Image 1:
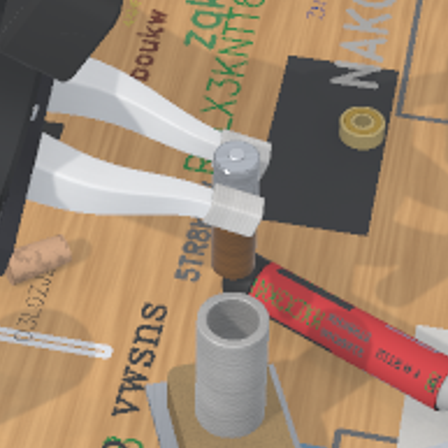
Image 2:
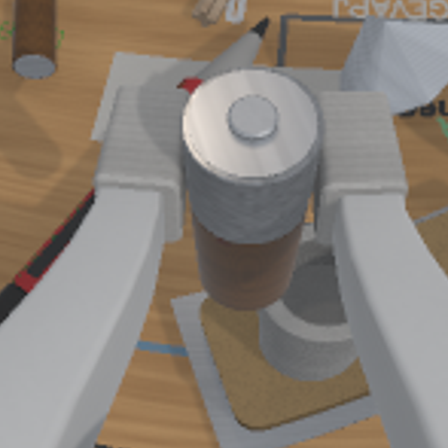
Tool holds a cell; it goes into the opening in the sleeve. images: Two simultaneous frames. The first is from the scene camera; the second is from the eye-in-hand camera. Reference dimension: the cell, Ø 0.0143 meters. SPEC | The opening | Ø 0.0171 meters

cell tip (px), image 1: (232, 263)
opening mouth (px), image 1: (233, 318)
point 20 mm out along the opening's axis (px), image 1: (234, 276)
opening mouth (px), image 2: (327, 279)
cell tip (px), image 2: (245, 270)
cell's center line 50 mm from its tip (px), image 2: (252, 121)
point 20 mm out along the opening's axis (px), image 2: (338, 242)
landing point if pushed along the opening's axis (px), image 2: (246, 289)
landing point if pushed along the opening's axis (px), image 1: (232, 286)
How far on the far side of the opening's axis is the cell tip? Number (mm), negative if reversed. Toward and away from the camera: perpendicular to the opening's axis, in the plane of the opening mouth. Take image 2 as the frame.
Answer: -3.2
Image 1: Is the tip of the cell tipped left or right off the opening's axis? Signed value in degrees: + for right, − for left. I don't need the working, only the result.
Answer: 0
